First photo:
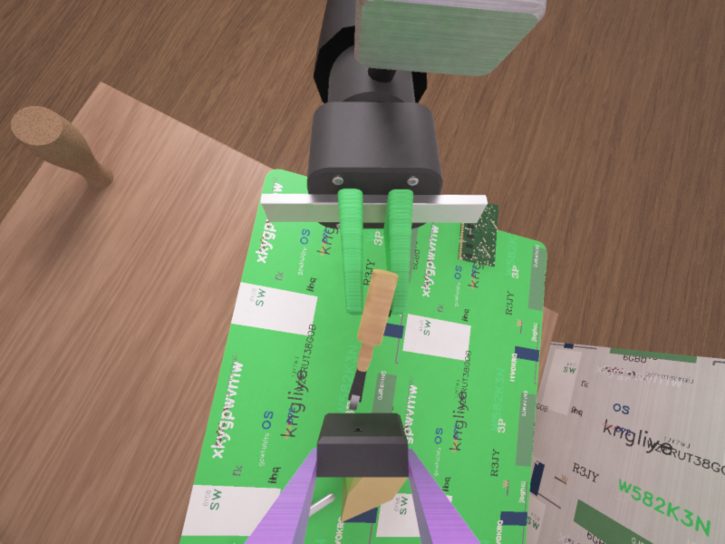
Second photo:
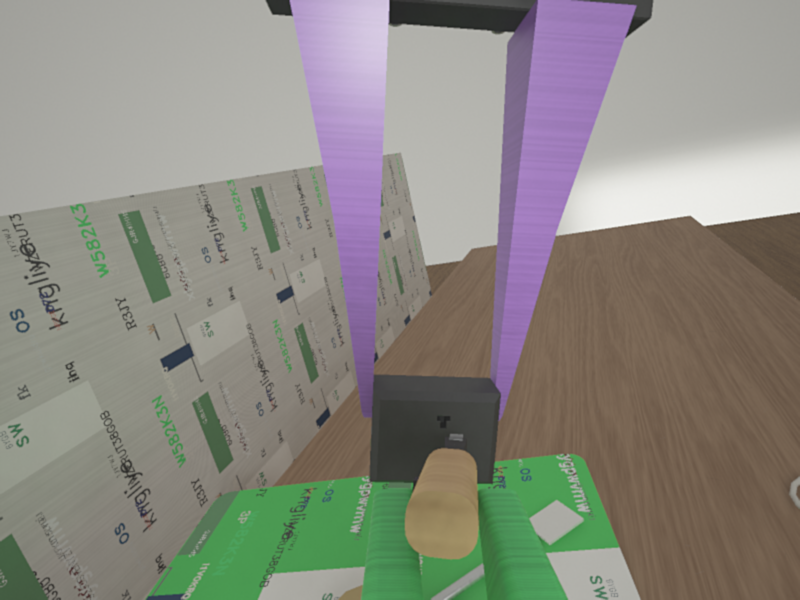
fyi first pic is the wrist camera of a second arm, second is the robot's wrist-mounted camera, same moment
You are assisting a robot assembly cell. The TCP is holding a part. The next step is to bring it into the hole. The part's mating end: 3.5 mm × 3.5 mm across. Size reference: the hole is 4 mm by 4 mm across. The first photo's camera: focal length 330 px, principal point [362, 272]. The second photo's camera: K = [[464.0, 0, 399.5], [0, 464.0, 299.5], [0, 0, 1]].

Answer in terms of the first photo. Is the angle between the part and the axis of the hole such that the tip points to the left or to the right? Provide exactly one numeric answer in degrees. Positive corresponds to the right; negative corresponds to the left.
-12
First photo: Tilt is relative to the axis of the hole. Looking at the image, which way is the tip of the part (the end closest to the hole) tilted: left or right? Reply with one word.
left
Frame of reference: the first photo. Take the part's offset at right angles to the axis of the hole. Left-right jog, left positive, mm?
-2.4 mm
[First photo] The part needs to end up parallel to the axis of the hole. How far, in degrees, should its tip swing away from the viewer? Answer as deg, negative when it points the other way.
-16
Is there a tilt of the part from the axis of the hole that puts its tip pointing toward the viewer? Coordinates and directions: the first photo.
No
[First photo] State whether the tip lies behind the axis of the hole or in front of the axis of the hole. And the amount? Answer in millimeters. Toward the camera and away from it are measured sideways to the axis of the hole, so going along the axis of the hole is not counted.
Behind, 1.0 mm
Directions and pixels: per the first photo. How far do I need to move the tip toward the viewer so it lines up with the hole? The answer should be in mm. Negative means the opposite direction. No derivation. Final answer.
1.0
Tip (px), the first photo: [352, 407]
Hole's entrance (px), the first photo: [357, 429]
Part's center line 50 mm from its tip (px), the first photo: [377, 305]
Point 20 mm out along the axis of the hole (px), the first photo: [357, 384]
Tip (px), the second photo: [456, 440]
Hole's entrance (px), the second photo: [443, 422]
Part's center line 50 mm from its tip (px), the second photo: [446, 494]
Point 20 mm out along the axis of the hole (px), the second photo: [454, 456]
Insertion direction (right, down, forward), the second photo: [-0.05, -0.18, 0.98]
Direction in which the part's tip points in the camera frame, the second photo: [0.15, 0.11, 0.98]
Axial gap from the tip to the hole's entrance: 9.4 mm
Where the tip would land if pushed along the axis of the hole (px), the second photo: [451, 425]
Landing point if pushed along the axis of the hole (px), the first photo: [352, 428]
